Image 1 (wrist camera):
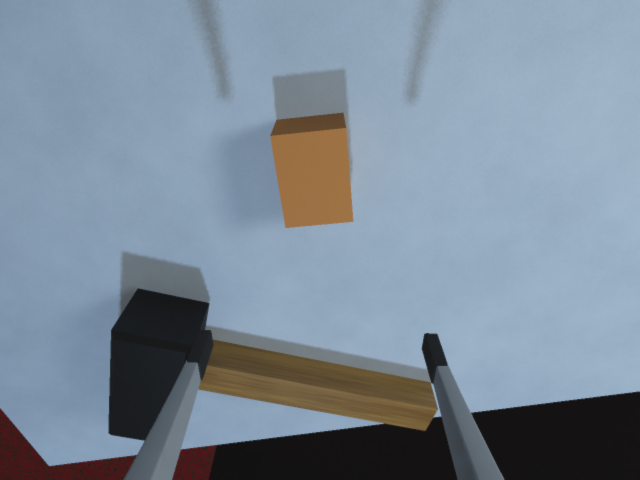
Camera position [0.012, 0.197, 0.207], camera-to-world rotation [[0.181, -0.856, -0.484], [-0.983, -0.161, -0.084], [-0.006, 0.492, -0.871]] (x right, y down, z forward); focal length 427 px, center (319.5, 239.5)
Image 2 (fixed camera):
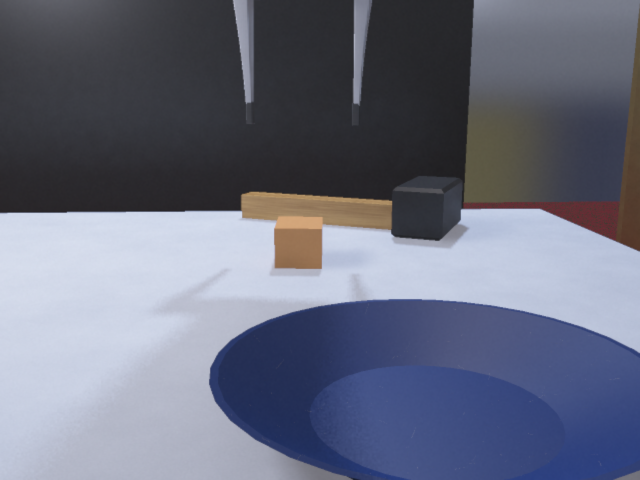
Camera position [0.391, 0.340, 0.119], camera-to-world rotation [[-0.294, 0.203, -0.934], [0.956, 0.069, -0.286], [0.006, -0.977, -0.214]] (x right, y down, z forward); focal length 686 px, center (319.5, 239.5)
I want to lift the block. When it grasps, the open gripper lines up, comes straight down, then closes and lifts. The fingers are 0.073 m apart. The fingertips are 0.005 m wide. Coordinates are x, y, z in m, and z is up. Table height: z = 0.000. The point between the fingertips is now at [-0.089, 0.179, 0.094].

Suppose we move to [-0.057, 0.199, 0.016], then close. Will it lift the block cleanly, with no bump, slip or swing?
Yes.
